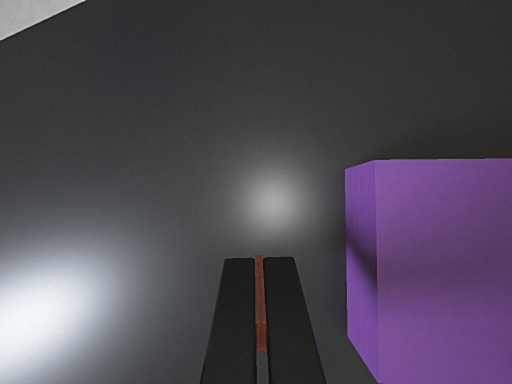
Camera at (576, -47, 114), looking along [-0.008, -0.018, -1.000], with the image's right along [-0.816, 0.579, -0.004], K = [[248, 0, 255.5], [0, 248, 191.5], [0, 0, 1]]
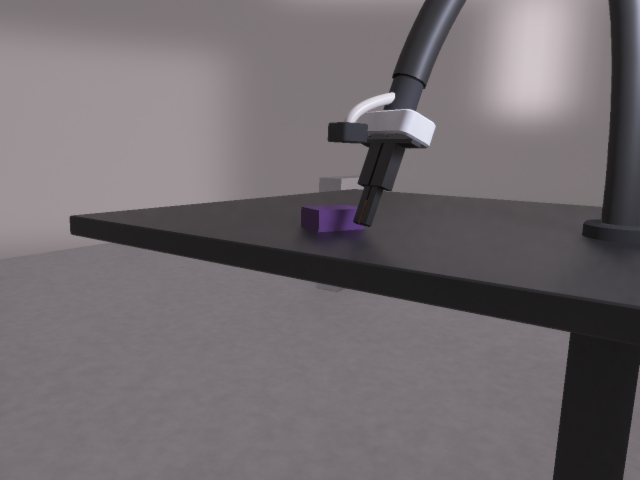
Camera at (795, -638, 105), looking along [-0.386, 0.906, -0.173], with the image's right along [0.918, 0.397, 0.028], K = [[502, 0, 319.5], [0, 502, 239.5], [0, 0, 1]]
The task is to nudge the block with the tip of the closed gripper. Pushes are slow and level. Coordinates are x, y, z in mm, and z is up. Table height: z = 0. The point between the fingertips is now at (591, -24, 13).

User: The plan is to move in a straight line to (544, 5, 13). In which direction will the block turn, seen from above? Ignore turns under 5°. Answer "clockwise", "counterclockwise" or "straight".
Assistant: straight

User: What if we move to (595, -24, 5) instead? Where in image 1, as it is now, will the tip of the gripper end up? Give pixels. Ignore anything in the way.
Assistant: (251, 266)

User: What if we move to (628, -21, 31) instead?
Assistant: (173, 351)

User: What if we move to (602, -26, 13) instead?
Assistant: (235, 276)

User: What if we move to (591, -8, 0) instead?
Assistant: (278, 286)
